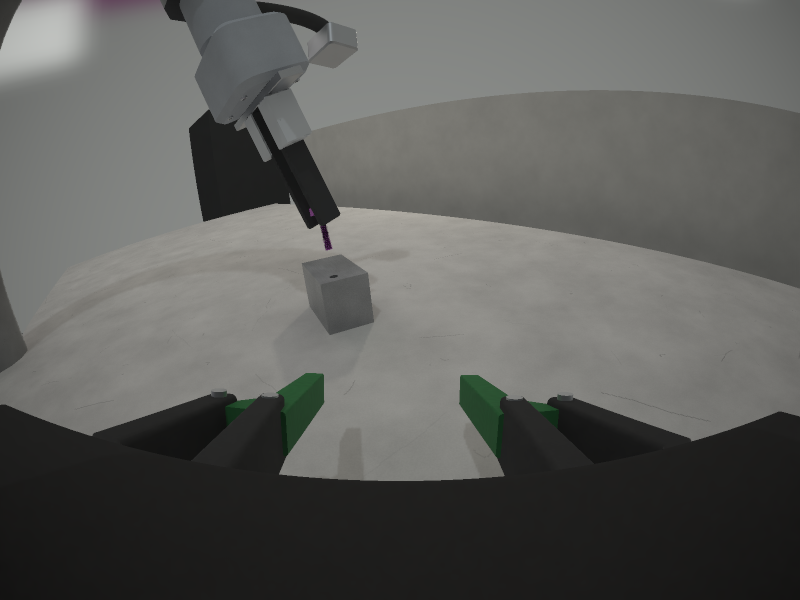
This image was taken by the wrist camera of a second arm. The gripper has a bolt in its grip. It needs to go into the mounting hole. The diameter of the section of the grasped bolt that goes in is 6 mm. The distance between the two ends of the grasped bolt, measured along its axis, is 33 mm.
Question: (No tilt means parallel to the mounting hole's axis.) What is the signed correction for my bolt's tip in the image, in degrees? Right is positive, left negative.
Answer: -5.8°

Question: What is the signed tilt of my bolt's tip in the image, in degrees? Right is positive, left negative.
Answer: 5.8°

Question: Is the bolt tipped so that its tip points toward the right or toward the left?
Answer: Its tip points toward the right.
